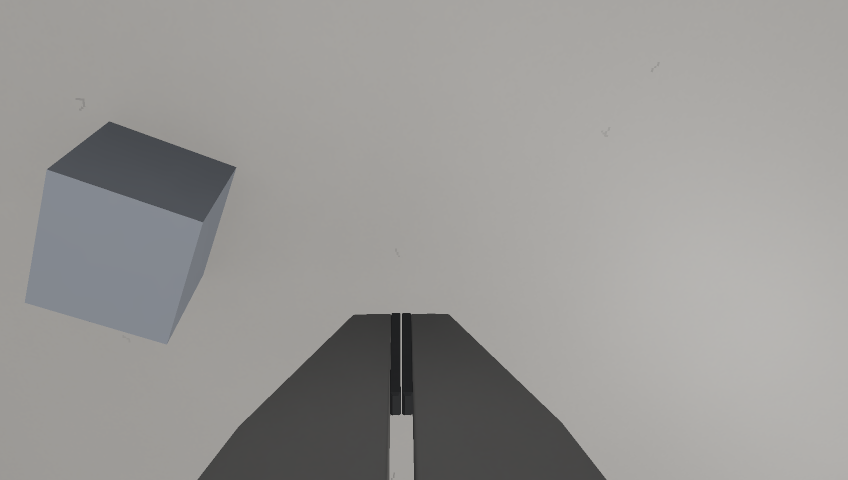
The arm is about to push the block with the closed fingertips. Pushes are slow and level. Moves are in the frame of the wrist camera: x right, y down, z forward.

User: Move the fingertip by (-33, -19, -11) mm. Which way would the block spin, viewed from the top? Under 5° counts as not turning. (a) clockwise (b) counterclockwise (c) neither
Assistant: b

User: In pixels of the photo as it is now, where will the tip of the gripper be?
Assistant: (176, 206)

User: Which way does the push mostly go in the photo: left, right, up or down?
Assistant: left
